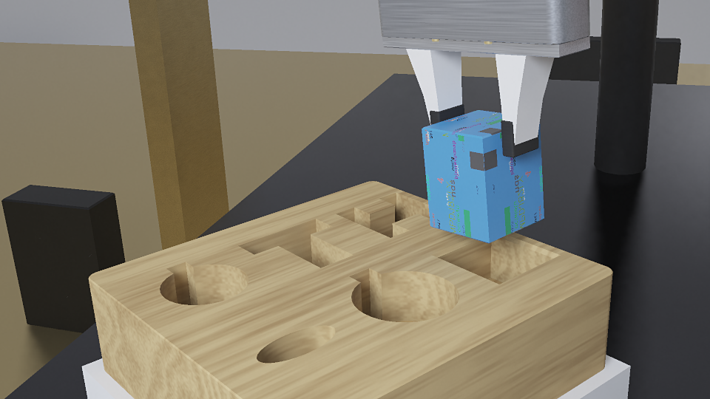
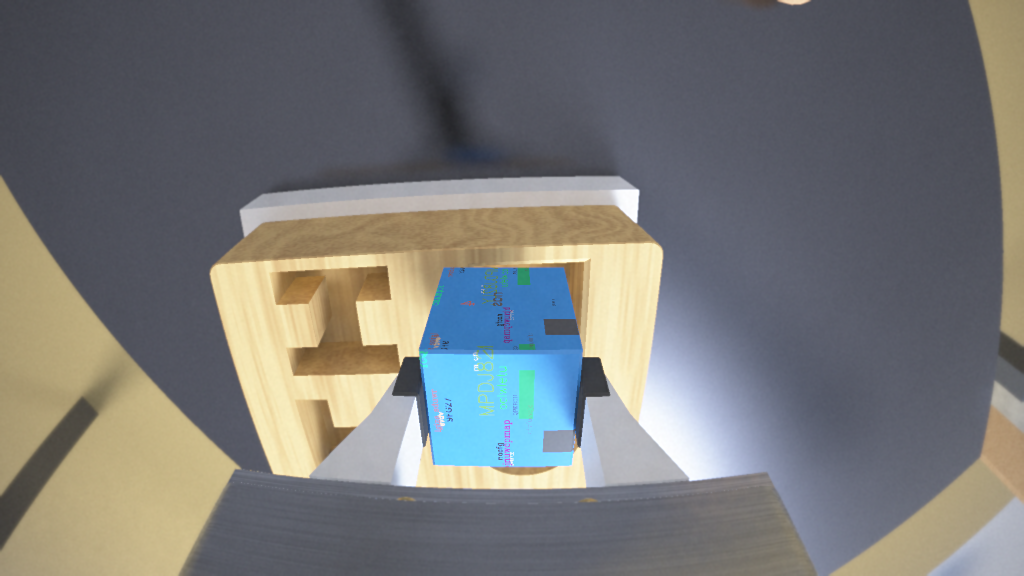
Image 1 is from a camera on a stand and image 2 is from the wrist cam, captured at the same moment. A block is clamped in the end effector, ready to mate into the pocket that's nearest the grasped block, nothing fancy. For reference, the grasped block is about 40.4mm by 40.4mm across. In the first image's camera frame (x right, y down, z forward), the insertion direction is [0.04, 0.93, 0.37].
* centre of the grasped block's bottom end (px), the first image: (486, 223)
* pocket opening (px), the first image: (495, 254)
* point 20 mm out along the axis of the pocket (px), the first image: (496, 218)
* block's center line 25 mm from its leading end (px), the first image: (483, 176)
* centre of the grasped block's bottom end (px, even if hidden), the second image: (504, 319)
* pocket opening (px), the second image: (529, 315)
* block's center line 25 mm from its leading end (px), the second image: (502, 358)
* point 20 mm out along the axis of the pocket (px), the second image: (537, 342)
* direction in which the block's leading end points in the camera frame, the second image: [0.00, -0.43, 0.90]
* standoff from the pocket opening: 12.0 mm
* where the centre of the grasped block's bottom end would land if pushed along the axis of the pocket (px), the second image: (501, 304)
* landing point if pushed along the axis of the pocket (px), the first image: (486, 245)
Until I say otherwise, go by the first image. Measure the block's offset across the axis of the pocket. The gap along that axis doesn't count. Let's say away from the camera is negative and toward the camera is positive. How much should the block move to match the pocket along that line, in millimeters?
+11.3 mm
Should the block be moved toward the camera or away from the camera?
toward the camera
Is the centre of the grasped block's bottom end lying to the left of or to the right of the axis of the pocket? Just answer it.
left
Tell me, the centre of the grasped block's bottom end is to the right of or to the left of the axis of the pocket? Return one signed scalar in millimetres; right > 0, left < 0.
-4.4
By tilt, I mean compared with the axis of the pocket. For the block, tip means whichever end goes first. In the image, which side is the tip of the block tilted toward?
Right
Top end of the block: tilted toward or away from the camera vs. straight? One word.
away
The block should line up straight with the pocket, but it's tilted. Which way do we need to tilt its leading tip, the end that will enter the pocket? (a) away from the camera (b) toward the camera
a
